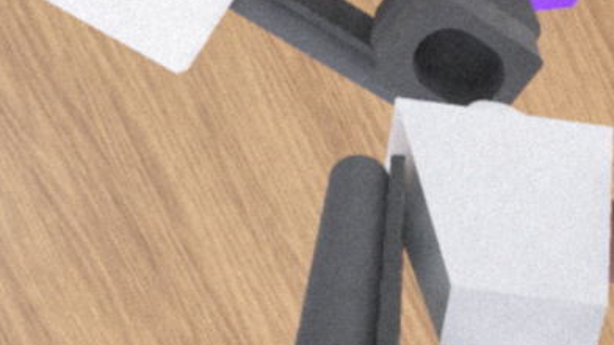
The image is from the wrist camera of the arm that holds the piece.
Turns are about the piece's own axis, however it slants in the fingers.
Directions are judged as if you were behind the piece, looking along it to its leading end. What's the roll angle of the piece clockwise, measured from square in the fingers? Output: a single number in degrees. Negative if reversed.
+7

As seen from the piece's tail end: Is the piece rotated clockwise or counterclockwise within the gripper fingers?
Clockwise

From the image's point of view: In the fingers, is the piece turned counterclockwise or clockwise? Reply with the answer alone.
Clockwise

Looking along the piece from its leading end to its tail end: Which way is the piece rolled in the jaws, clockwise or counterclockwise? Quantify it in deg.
7° counterclockwise
